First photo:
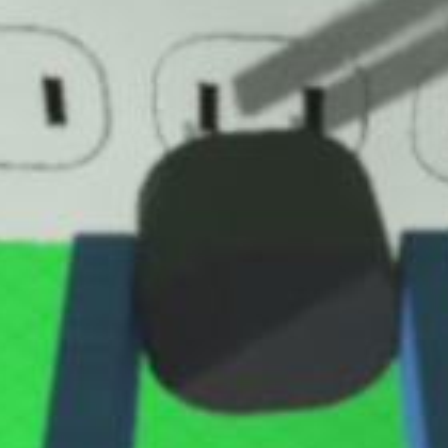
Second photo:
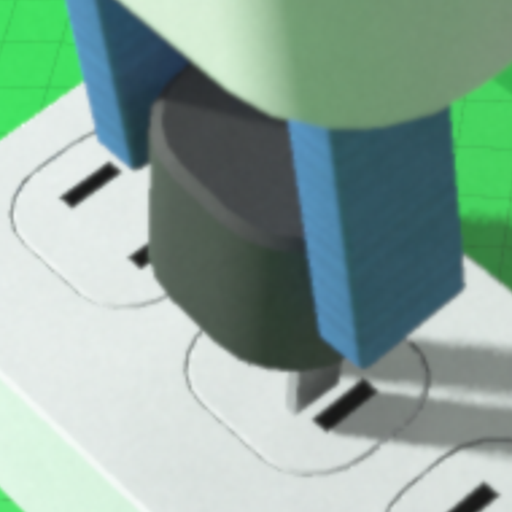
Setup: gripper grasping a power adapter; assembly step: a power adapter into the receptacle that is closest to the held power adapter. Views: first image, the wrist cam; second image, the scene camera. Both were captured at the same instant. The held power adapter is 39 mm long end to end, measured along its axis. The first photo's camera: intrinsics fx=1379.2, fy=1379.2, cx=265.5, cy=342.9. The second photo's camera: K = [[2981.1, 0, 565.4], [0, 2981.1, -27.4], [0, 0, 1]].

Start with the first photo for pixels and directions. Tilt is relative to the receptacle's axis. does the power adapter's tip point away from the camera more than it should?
yes
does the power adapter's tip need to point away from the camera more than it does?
no
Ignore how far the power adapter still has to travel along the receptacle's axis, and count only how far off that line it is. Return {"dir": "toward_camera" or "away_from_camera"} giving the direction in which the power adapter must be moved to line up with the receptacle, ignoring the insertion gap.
{"dir": "toward_camera"}
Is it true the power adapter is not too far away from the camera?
No
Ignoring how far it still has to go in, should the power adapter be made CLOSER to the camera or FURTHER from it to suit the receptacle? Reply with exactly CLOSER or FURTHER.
CLOSER
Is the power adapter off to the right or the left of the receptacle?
It's off to the left.
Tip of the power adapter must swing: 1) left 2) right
2
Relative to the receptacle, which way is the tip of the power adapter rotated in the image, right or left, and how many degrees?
Left, 8 degrees
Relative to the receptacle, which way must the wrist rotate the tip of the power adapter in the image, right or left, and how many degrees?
Right, 8 degrees
